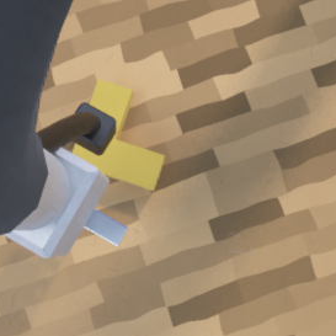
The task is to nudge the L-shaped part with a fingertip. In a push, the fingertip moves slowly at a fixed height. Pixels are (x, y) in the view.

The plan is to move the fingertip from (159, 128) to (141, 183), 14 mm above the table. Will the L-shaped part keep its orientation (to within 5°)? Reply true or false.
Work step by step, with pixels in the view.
In the view, it goes mostly down.
The center of mass is at (114, 141).
The push's line passes right of the center of mass.
Pushing down, right of the center of mass, turns it clockwise.
Answer: false
